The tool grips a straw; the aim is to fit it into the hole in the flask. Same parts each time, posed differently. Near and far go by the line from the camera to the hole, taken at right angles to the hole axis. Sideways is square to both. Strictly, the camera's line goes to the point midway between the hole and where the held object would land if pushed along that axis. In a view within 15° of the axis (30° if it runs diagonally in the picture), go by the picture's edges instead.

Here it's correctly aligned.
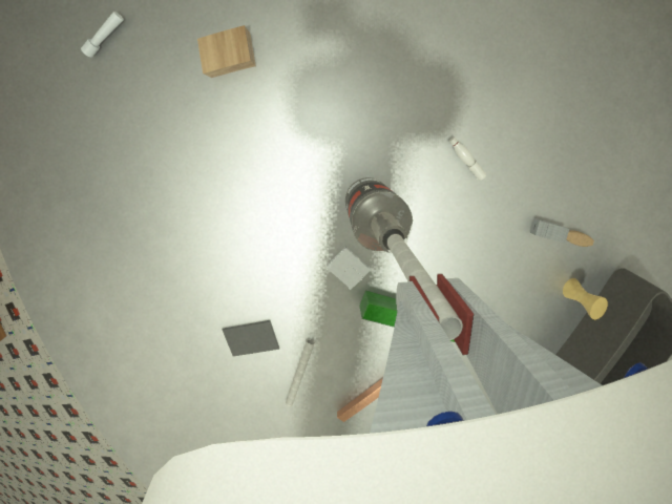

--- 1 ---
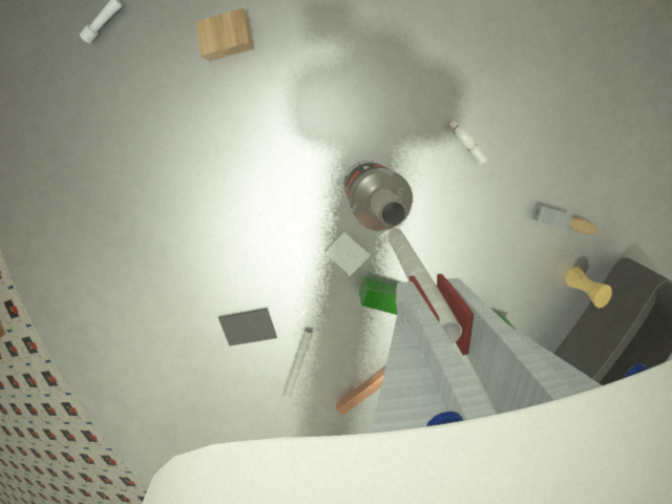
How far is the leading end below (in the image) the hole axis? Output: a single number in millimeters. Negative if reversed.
+10
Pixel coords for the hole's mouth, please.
[393, 213]
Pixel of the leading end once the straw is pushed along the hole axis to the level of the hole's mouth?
[394, 234]
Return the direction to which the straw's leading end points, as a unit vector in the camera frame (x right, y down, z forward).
[-0.03, -0.37, 0.93]
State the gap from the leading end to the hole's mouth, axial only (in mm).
2

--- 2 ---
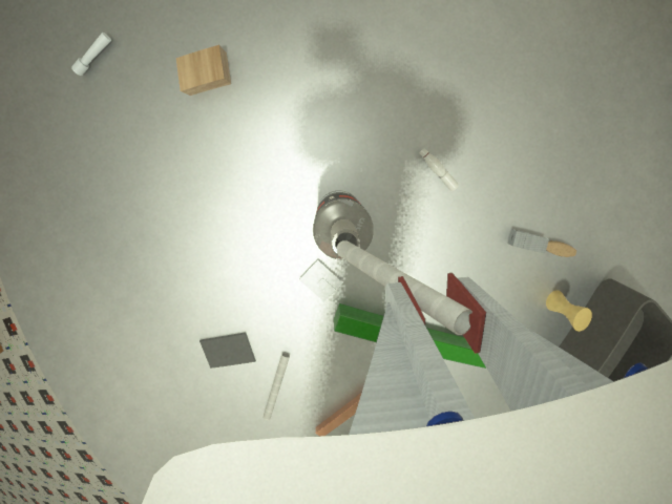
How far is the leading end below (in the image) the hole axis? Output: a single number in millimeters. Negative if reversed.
0
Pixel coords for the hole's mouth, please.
[346, 243]
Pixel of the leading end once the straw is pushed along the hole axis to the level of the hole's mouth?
[343, 243]
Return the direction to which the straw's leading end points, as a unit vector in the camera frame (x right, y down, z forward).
[-0.39, -0.26, 0.88]
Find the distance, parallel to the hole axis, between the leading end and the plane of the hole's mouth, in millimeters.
Unclear when looking along the axis: probably 5 to 23 mm. A look from the side would help.

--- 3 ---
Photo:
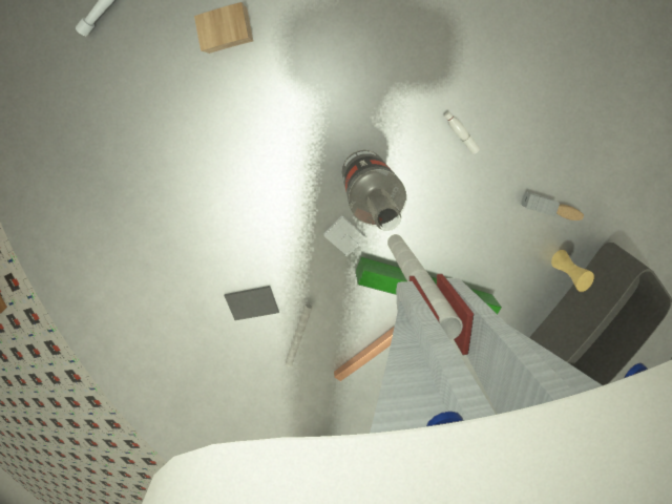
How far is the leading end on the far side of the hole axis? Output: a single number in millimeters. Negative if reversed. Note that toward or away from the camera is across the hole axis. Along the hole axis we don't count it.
+4
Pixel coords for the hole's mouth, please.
[388, 218]
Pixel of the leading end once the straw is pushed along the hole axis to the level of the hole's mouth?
[388, 227]
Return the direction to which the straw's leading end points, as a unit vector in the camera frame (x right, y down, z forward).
[-0.03, -0.31, 0.95]
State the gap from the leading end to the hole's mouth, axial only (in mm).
19

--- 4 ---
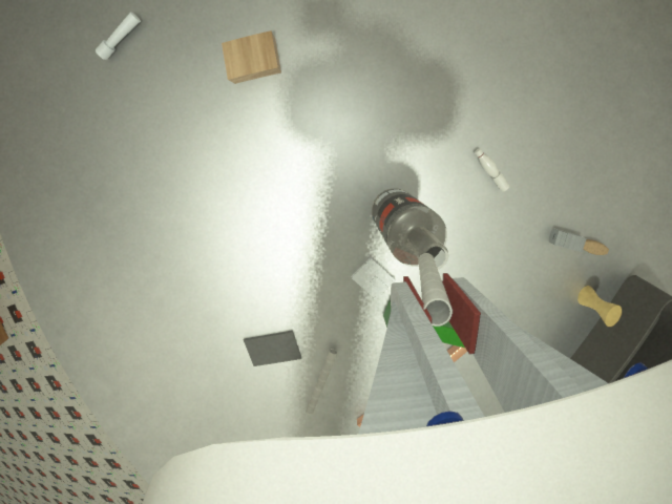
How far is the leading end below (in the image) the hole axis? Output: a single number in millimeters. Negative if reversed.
+1
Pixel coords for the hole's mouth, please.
[435, 257]
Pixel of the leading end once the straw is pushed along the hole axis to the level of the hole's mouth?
[425, 260]
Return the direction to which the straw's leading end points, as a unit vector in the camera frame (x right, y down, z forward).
[0.21, -0.14, 0.97]
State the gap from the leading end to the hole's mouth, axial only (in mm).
1

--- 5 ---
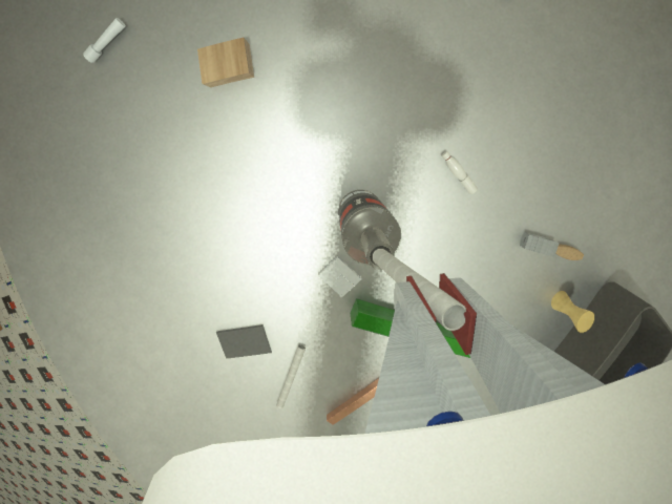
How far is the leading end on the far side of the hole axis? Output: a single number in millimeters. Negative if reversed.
-4
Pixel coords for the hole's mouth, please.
[380, 256]
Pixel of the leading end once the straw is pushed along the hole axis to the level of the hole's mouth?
[377, 250]
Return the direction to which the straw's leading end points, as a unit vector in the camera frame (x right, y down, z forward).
[-0.13, -0.19, 0.97]
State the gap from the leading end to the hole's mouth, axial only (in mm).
10

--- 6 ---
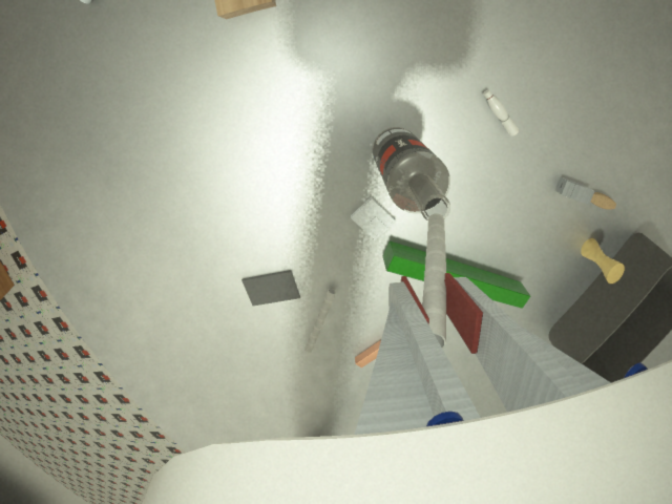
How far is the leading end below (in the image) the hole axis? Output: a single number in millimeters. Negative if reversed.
+5
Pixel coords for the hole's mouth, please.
[436, 209]
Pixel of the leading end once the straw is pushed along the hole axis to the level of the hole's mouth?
[435, 219]
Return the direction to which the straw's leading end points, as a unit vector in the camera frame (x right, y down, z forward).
[0.25, -0.49, 0.84]
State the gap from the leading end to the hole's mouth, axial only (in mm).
2

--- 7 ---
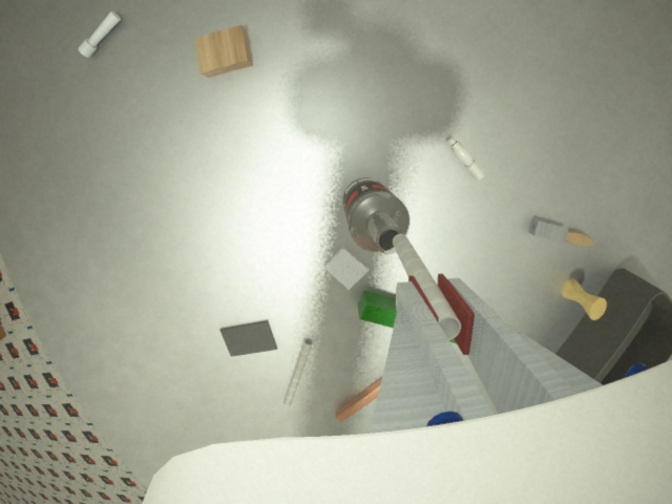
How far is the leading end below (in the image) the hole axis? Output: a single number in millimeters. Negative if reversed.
0
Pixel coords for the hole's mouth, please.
[390, 240]
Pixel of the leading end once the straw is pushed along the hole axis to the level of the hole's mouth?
[399, 239]
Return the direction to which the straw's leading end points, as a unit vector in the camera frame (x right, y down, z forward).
[0.01, -0.32, 0.95]
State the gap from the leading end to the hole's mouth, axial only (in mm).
3
